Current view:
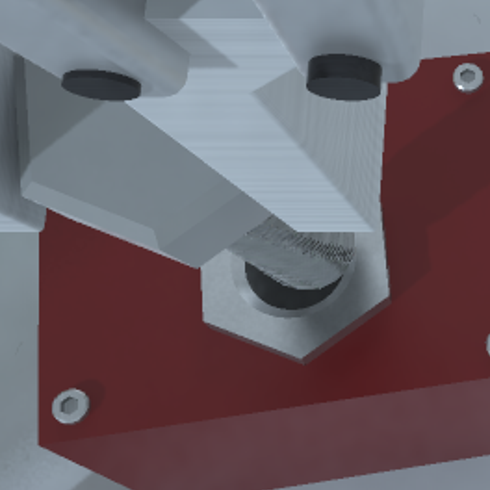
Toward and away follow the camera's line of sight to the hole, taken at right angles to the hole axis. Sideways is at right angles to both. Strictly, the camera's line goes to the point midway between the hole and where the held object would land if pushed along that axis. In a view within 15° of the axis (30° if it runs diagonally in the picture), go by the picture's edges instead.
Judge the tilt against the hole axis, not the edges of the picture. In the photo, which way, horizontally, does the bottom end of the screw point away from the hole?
Right
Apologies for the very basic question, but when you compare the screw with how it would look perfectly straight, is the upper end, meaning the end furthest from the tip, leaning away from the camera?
No
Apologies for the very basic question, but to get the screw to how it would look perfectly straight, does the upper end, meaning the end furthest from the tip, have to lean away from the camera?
Yes
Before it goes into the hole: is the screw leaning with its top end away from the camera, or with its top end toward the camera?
toward
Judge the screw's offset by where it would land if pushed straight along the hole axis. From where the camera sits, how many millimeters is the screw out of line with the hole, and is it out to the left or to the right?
3.4 mm, to the right
